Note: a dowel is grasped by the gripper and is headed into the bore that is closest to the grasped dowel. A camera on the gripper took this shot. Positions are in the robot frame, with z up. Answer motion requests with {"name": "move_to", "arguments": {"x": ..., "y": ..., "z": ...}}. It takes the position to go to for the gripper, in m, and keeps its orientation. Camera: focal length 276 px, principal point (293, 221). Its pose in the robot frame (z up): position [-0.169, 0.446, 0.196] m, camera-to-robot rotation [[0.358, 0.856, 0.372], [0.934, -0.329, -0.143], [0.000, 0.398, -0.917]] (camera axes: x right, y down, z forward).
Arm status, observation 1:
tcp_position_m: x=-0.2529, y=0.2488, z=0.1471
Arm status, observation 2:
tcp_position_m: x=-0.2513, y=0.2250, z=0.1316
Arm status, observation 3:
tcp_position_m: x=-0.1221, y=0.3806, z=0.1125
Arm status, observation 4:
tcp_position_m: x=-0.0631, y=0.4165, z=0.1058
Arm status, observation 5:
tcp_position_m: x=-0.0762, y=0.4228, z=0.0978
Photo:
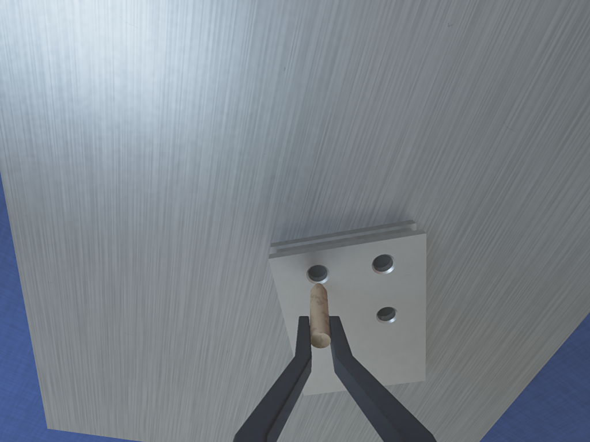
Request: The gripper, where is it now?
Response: x=-0.0762, y=0.4228, z=0.0978
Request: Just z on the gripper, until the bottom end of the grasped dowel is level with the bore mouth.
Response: {"name": "move_to", "arguments": {"x": -0.0762, "y": 0.4228, "z": 0.0943}}
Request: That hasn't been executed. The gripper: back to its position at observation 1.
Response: {"name": "move_to", "arguments": {"x": -0.2529, "y": 0.2488, "z": 0.1471}}
